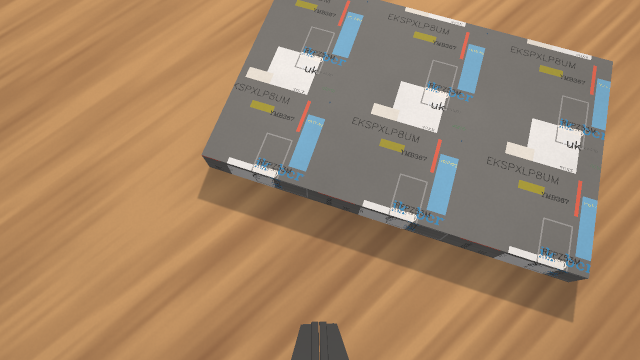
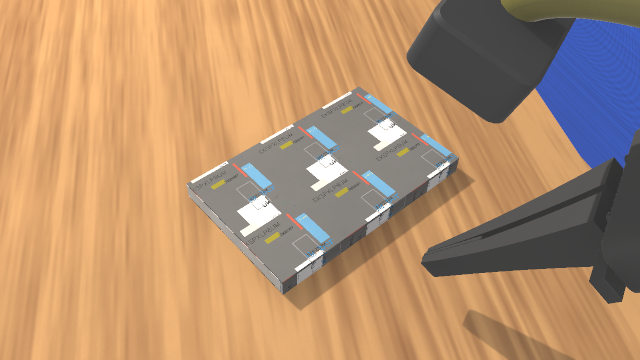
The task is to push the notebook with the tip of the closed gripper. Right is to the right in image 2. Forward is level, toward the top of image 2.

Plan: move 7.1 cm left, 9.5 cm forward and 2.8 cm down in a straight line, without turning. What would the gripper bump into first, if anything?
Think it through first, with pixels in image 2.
Path of the gripper's tip: (429, 263) to (297, 165)
Height above the table: 2.3 cm to -0.5 cm
After 4.6 cm, a finger hits the notebook at (376, 216).
Answer: The notebook
